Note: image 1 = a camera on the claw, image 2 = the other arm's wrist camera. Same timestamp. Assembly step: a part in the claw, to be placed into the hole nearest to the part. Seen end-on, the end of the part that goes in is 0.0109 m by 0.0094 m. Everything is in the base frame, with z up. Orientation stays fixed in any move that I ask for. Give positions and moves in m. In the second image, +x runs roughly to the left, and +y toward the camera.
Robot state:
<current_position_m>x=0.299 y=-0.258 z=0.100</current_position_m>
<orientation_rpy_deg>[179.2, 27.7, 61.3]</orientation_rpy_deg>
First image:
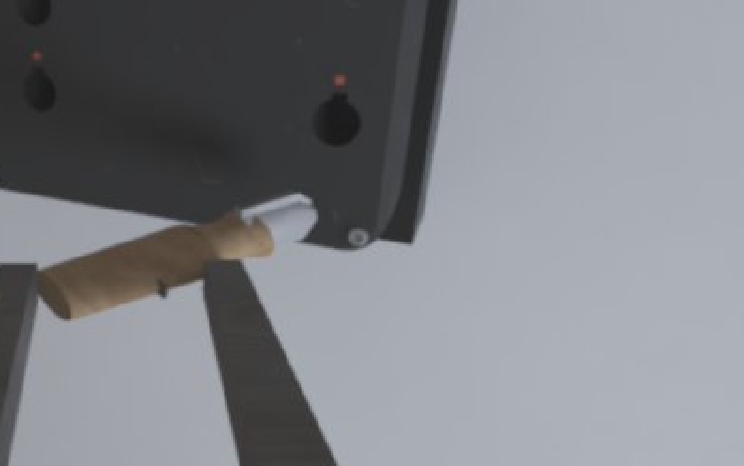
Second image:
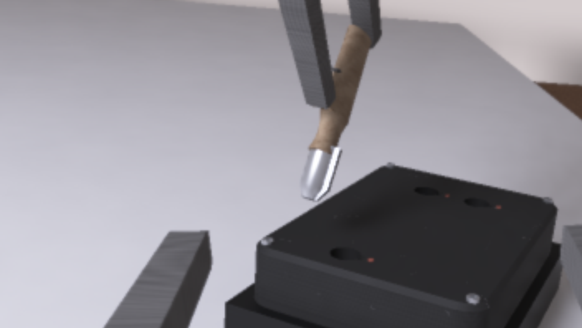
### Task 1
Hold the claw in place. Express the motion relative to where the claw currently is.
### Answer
x=0.000 y=0.000 z=0.000
